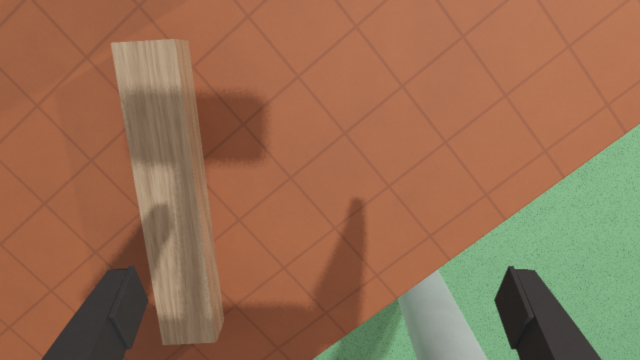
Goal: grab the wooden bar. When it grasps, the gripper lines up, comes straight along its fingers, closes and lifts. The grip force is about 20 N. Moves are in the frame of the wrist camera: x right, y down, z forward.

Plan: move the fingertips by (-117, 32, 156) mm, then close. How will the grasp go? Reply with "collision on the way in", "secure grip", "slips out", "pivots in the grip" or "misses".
secure grip

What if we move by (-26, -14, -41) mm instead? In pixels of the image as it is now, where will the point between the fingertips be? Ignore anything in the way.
(196, 259)

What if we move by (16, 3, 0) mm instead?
(375, 293)

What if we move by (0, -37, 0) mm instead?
(321, 157)

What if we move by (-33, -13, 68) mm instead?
(247, 220)

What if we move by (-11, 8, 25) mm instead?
(289, 289)

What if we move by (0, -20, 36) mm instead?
(320, 207)

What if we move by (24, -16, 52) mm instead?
(379, 215)

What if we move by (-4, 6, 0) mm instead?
(309, 304)
